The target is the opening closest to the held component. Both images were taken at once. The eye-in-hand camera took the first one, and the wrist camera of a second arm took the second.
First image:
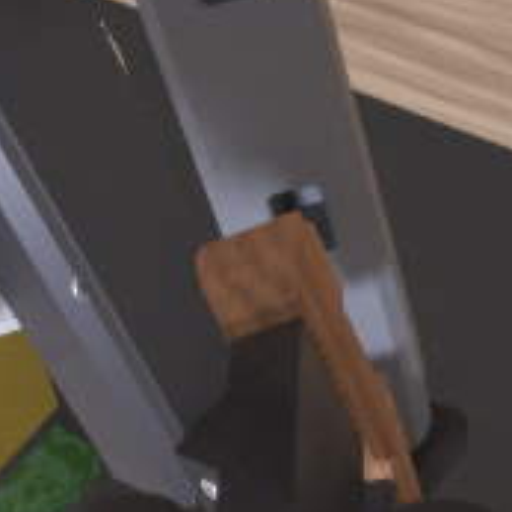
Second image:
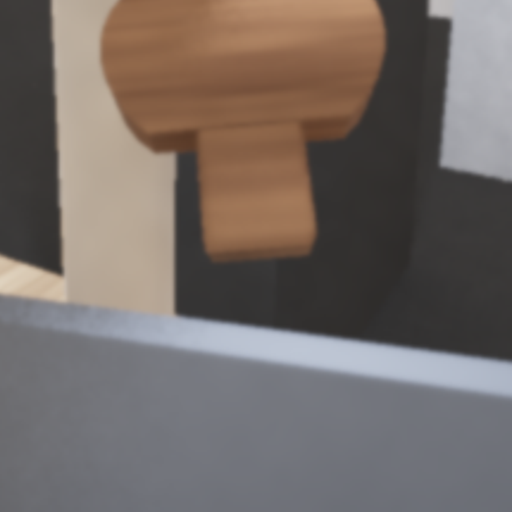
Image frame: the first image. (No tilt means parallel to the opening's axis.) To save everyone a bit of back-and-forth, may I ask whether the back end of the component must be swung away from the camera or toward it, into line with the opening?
Away
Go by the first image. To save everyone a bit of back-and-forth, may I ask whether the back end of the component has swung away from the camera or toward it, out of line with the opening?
Toward
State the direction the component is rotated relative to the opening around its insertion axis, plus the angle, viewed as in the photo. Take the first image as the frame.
counterclockwise, 9°
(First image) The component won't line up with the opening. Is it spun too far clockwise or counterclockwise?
It's spun 9° too far counterclockwise.
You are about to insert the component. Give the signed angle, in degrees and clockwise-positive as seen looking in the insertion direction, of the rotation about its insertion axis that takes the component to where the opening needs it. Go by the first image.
+9°
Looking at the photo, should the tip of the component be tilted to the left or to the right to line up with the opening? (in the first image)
To the left.
